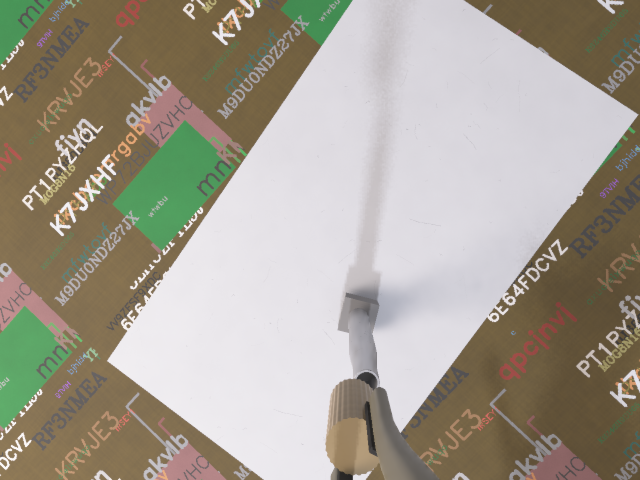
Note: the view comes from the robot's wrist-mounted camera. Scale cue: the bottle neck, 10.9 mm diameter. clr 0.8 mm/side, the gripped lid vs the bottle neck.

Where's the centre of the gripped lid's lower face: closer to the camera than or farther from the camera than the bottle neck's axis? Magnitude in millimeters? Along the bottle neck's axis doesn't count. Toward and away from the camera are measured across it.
0.0 mm
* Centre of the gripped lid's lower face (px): (353, 401)
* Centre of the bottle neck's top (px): (366, 382)
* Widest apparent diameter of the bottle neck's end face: 27 px
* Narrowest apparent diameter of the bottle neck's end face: 26 px
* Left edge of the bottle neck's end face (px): (353, 383)
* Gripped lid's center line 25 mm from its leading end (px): (354, 442)
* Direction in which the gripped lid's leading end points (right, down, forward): [0.07, -0.02, 1.00]
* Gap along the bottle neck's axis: 15.0 mm
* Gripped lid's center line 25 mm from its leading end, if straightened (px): (354, 442)
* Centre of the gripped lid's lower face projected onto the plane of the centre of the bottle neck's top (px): (352, 383)
